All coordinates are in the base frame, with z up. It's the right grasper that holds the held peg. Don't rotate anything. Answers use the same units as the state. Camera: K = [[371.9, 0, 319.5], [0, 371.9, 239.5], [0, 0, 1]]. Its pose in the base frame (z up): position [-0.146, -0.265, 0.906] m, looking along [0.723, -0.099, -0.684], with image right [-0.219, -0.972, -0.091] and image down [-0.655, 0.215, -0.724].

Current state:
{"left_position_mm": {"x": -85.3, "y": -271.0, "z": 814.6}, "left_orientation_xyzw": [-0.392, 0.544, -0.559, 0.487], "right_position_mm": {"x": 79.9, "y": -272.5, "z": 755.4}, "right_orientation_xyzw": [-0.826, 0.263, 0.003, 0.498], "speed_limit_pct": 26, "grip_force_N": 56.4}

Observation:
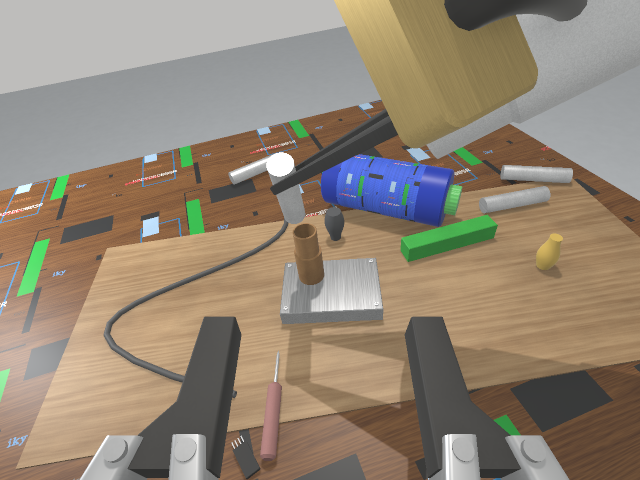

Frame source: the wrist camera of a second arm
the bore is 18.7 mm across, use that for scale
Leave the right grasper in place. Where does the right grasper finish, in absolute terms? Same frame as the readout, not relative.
{"x": 79.9, "y": -272.5, "z": 755.4}
